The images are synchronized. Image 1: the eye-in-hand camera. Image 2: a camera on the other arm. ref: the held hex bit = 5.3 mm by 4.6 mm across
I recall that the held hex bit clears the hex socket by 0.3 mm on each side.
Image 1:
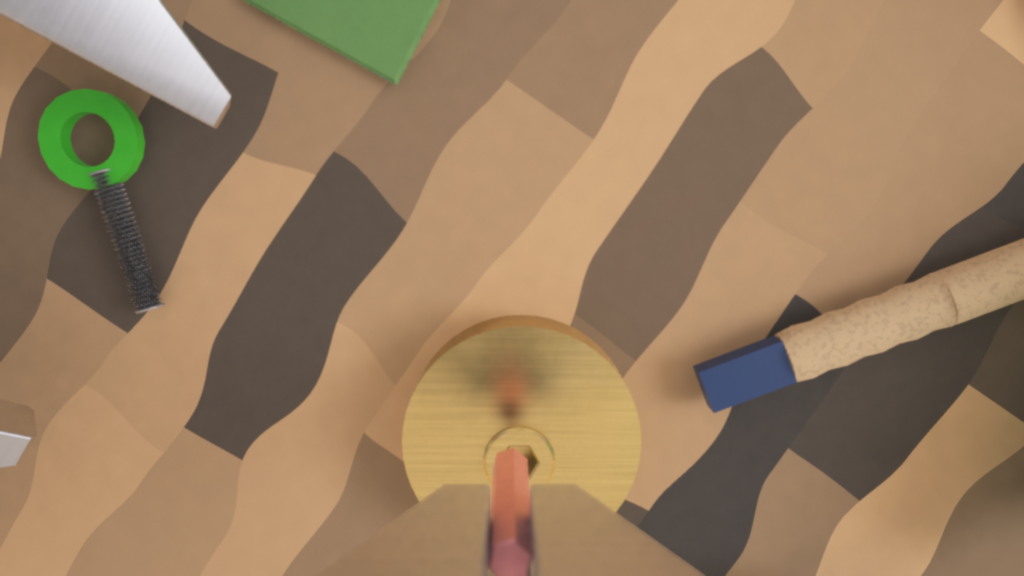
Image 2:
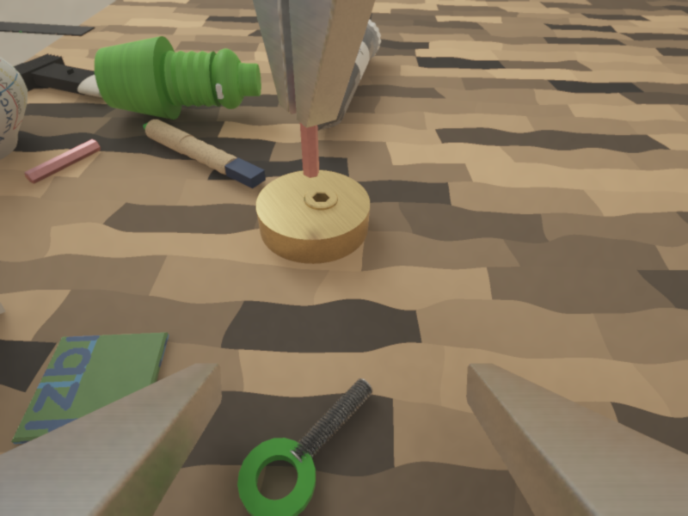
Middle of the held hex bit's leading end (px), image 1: [510, 463]
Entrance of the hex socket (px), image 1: [519, 462]
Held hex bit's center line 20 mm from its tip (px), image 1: [510, 520]
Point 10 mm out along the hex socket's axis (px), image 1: [519, 486]
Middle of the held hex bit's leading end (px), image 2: [311, 174]
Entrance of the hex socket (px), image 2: [320, 196]
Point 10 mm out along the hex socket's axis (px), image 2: [320, 172]
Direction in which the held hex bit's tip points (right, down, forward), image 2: [-0.01, 0.71, 0.71]
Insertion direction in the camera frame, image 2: [-0.02, 0.71, 0.70]
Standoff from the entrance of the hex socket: 11.4 mm
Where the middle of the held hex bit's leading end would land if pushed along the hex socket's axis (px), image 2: [312, 202]
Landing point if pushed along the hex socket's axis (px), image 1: [510, 438]
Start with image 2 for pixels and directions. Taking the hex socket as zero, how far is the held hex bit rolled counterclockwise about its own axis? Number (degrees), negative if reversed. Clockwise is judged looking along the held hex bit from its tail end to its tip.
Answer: 18
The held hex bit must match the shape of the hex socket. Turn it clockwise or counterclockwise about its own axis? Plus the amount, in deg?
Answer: 18 degrees clockwise
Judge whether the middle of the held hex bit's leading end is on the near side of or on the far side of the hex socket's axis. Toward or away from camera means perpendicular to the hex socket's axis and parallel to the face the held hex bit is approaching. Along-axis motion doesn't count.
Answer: Near side
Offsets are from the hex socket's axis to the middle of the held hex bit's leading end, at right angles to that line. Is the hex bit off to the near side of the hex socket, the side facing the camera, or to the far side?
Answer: near
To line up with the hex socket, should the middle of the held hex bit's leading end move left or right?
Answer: Right
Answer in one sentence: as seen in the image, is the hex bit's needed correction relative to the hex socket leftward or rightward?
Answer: Its needed correction is rightward.
